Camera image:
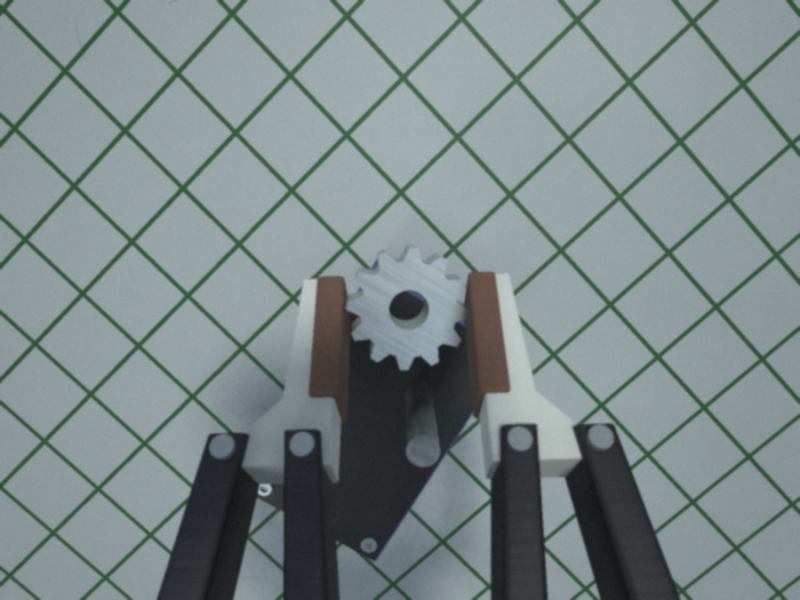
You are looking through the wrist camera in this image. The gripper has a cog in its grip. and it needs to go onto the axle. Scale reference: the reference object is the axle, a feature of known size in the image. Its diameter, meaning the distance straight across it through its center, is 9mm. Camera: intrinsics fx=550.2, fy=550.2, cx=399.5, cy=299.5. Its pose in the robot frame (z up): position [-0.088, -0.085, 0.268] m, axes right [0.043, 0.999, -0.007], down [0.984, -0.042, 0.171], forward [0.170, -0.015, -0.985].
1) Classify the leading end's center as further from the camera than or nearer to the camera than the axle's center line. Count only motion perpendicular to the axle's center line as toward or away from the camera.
nearer
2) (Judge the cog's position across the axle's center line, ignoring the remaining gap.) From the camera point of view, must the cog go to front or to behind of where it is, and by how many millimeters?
To behind, 41 mm
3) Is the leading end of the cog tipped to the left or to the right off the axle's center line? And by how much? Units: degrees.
5 degrees left
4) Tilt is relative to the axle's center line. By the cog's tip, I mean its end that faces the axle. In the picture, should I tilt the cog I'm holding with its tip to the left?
No
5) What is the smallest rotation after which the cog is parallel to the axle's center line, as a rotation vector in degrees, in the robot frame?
[5, 0, 0]
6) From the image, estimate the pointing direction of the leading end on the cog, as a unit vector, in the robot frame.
[0.00, -0.08, -1.00]
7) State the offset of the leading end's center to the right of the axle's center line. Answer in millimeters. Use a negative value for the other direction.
-2
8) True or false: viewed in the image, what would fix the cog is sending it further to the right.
True
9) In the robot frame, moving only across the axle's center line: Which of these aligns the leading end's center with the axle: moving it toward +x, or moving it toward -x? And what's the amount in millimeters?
41 mm +x
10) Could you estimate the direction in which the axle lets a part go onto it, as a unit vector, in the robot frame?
[0.00, 0.00, -1.00]
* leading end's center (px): [405, 302]
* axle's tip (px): [423, 453]
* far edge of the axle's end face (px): [423, 465]
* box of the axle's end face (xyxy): [409, 440, 436, 465]
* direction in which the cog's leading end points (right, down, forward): [-0.07, -0.17, 0.98]
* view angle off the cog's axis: 11 degrees
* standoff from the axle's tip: 1 mm
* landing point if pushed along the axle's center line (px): [405, 301]
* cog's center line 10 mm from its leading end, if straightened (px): [405, 309]
